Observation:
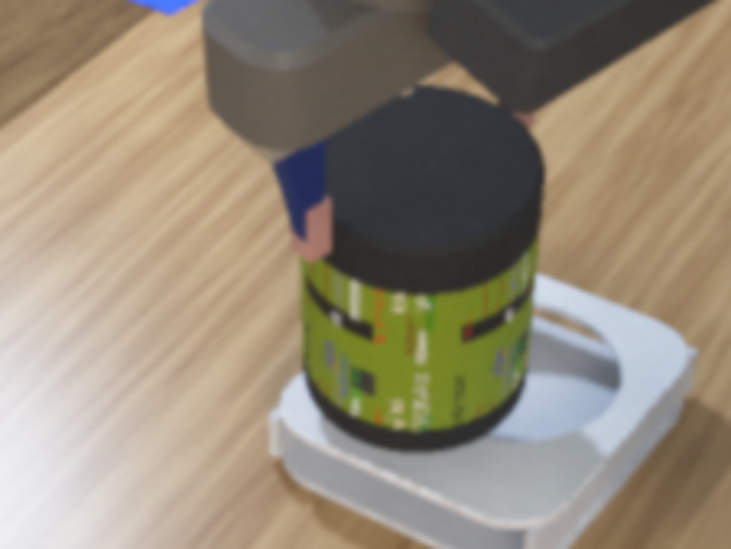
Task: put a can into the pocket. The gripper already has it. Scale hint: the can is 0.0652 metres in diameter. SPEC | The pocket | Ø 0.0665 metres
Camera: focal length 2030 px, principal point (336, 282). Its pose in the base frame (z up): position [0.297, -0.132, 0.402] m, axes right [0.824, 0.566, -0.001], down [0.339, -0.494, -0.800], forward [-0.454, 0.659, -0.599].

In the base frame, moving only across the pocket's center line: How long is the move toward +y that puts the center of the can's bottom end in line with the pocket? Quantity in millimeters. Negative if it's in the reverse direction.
25.0
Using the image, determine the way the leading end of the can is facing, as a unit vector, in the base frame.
[-0.09, 0.14, -0.99]
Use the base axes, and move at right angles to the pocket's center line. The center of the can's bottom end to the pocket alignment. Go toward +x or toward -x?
+x
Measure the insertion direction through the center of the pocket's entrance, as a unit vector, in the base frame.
[0.00, 0.00, -1.00]
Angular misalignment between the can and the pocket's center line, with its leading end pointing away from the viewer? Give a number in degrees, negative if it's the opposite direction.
10
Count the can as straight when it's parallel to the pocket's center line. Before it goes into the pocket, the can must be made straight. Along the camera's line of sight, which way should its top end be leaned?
Away from the camera
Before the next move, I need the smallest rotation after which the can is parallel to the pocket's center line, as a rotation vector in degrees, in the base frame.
[-8, -5, 0]
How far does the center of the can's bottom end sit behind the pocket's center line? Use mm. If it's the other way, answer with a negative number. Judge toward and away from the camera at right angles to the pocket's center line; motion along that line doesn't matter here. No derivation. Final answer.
-12.8
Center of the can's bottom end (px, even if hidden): (414, 370)
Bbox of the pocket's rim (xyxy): [399, 299, 622, 441]
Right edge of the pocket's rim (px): (622, 372)
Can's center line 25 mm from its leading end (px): (416, 311)
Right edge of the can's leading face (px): (519, 375)
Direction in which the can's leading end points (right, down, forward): [0.01, 0.69, 0.73]
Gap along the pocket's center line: 7.5 mm
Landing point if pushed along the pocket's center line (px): (414, 390)
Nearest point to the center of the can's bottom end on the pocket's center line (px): (511, 347)
